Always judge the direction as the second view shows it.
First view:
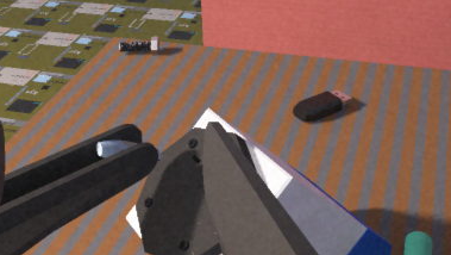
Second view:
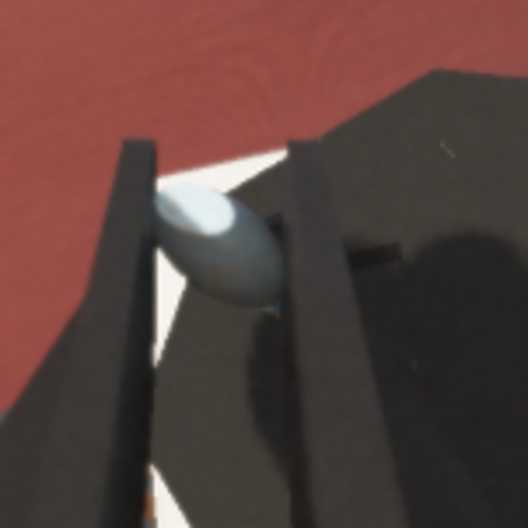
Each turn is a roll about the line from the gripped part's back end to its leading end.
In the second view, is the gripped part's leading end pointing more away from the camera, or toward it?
Away
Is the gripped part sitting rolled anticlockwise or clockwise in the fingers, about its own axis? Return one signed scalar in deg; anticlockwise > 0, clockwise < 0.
-21
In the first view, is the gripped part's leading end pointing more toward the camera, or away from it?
Away
